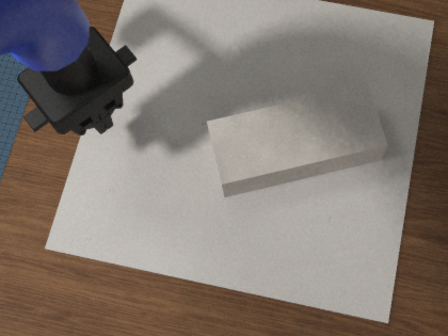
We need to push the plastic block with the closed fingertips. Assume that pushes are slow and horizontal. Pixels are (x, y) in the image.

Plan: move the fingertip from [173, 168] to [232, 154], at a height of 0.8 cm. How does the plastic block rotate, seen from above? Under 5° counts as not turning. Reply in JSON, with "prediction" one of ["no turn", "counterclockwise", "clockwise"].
{"prediction": "no turn"}
